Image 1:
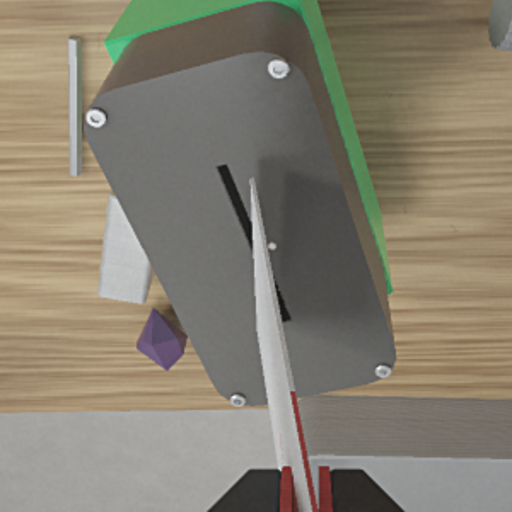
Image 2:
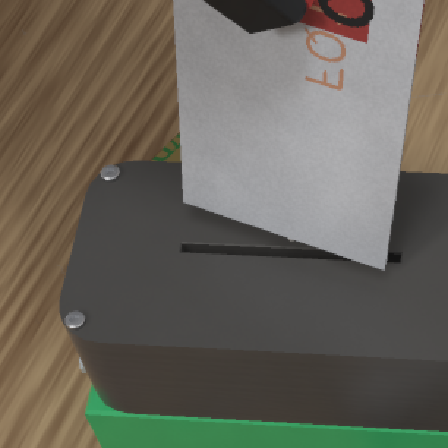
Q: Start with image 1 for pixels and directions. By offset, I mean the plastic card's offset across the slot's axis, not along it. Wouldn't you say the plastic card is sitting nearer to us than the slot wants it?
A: Yes

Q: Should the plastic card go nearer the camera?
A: No

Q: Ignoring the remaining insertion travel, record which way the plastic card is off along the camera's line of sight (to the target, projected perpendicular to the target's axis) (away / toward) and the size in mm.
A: Toward, 1.4 mm

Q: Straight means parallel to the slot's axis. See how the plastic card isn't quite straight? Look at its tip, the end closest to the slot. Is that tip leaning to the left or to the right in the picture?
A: Left

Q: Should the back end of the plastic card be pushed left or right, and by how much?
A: Left, 11°

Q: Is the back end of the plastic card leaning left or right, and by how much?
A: Right, 11°

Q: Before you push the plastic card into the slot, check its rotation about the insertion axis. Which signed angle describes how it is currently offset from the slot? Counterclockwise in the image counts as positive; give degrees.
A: -16°

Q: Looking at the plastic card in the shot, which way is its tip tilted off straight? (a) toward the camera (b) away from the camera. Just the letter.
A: a

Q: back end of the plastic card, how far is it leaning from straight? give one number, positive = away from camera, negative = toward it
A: +2°
